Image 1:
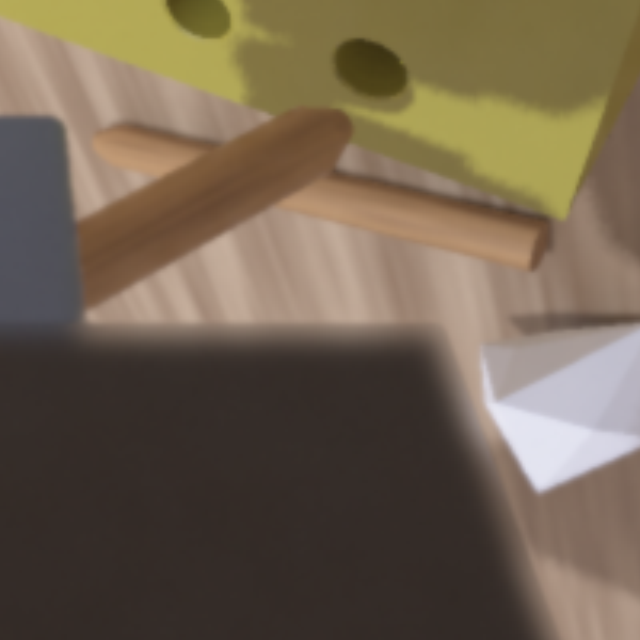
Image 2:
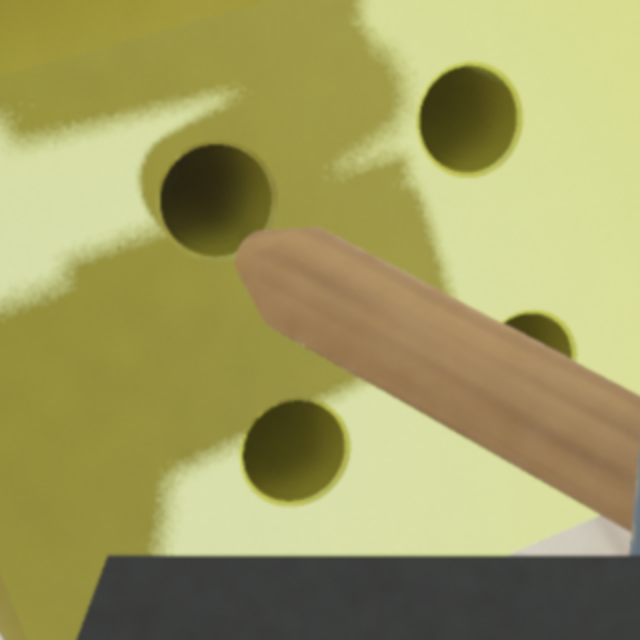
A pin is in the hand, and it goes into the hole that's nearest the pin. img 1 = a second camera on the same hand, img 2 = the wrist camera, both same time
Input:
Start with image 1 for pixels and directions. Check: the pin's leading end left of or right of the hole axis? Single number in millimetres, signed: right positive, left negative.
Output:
+0.3
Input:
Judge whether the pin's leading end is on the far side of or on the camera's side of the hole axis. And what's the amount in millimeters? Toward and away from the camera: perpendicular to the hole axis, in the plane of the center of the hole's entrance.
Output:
1.4 mm to the camera's side
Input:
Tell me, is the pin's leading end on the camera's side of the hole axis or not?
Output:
yes
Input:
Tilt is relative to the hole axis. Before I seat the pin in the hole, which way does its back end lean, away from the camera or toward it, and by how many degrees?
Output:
Toward the camera, by 11 degrees.
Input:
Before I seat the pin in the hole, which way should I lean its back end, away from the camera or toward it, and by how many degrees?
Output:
Away from the camera, by 11 degrees.
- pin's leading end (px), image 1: (338, 125)
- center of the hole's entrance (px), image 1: (369, 70)
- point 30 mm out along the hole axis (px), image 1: (178, 371)
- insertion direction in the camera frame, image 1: [0.54, -0.75, 0.38]
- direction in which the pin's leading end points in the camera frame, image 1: [0.78, -0.43, 0.46]
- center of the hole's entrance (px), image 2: (218, 201)
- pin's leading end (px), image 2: (257, 256)
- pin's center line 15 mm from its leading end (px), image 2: (470, 373)
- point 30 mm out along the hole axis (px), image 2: (453, 344)
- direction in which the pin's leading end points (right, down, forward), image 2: [-0.78, -0.43, 0.46]
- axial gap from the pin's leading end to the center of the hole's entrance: 6.9 mm
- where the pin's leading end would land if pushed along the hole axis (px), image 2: (213, 228)
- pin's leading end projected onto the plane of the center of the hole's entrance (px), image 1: (378, 62)
